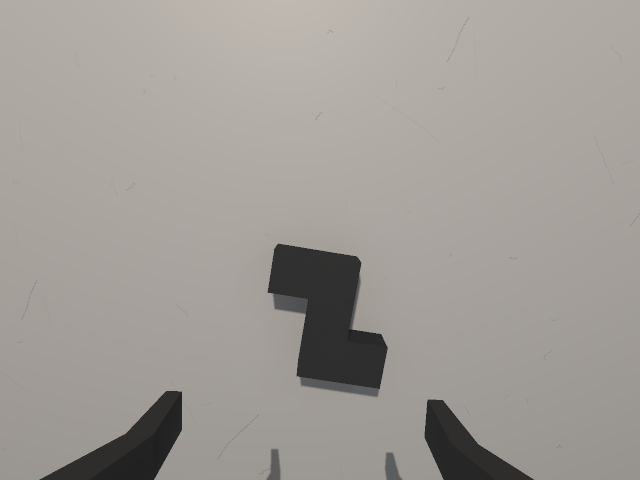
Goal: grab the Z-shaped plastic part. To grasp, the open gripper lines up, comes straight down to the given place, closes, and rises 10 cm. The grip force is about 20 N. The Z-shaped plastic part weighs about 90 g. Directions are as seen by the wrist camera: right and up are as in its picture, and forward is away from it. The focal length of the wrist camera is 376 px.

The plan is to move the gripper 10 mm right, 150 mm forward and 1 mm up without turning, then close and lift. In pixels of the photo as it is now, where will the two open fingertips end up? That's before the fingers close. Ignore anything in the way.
[276, 310] and [379, 314]

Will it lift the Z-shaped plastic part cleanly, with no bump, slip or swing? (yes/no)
yes

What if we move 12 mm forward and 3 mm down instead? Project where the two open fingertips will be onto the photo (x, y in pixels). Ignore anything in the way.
[195, 403] and [415, 411]

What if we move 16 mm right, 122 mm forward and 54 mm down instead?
[280, 408] and [396, 411]

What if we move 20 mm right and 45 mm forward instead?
[270, 361] and [443, 367]

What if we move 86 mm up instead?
[182, 118] and [425, 130]

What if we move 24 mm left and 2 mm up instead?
[100, 402] and [345, 410]

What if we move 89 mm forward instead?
[243, 334] and [378, 339]
